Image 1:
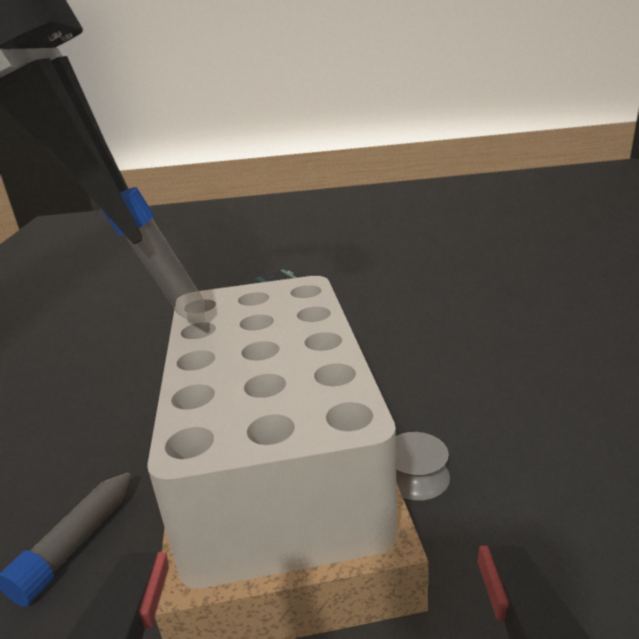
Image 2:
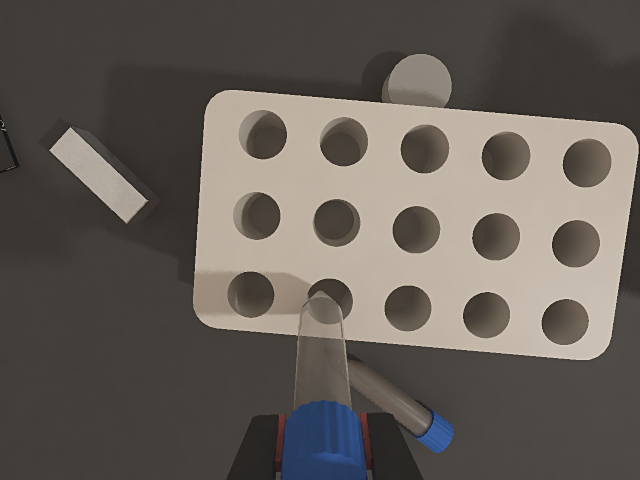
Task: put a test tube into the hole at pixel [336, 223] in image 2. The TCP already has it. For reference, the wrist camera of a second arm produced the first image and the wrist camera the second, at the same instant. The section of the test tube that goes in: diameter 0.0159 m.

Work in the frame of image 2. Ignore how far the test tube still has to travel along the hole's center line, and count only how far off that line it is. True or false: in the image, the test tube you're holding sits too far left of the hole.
True

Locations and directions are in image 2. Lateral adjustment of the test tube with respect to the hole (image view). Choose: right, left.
Right

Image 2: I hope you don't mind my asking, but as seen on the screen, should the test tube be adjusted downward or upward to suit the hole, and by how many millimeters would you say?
Upward, 28.9 mm

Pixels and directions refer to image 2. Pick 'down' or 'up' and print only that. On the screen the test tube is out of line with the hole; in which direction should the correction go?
up

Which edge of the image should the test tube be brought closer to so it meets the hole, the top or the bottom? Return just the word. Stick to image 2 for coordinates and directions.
top

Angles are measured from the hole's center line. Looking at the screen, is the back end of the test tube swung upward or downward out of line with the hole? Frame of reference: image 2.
downward
